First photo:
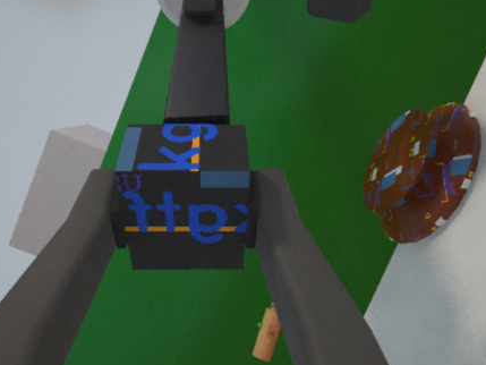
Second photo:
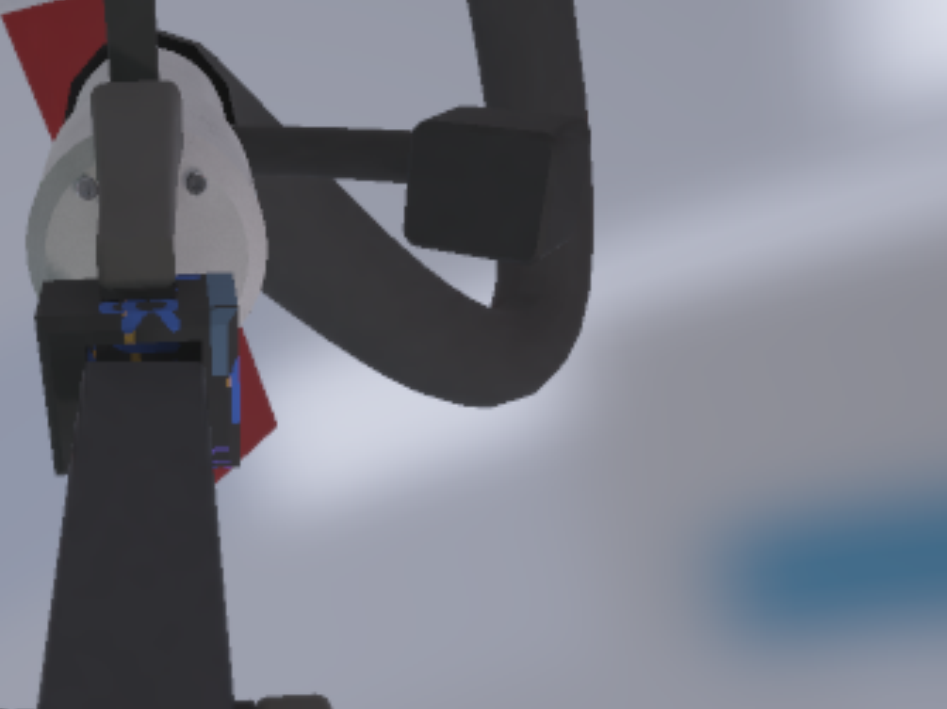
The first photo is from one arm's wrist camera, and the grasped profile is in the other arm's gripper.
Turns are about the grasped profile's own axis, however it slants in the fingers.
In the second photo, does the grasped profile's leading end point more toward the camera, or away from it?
away

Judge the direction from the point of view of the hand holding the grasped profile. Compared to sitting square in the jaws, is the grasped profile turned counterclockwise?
no
